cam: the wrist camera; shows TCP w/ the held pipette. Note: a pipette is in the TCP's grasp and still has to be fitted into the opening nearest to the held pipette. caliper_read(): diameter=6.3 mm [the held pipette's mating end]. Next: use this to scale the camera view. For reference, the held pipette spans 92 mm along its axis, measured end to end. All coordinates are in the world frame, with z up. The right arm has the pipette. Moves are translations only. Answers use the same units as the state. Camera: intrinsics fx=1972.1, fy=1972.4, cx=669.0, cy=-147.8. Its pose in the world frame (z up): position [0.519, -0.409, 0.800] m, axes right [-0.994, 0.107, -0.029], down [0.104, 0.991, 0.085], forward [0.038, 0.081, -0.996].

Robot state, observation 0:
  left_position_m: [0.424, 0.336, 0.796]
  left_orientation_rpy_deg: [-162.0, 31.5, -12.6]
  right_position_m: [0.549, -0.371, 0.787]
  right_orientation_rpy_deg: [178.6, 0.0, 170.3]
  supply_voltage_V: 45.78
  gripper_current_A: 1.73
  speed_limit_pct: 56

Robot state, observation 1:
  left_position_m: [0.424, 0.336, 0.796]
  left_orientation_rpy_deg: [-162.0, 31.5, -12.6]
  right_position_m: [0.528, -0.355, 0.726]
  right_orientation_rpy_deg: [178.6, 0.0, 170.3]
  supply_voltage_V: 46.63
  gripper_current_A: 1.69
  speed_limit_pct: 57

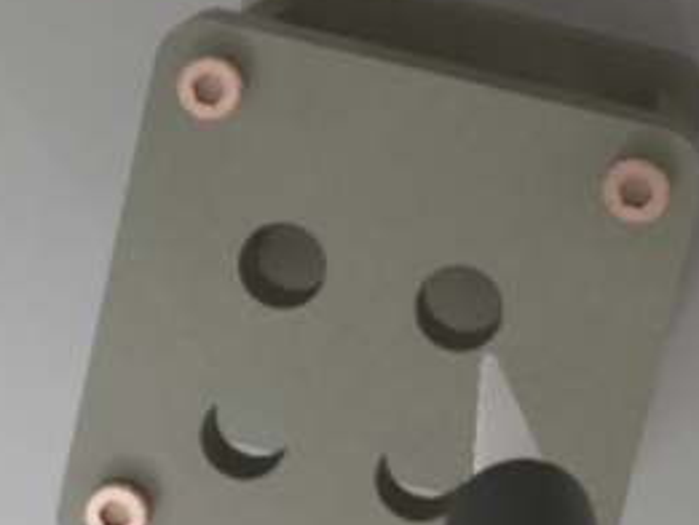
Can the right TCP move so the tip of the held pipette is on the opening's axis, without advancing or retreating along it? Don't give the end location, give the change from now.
[0.004, -0.001, 0.000]

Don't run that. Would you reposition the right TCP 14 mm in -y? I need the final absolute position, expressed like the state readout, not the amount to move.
[0.528, -0.369, 0.726]
